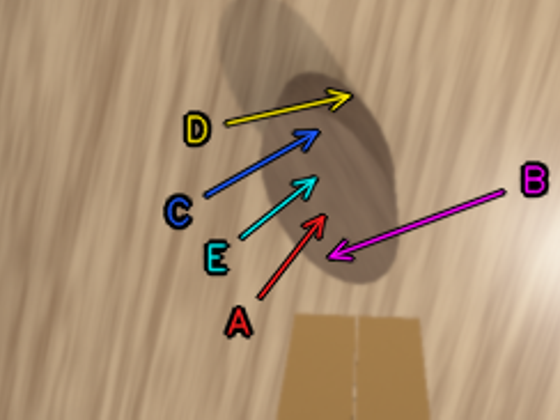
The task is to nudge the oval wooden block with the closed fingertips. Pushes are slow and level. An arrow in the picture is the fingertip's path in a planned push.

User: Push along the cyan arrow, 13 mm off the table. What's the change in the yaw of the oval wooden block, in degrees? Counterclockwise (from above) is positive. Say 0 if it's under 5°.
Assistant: 0
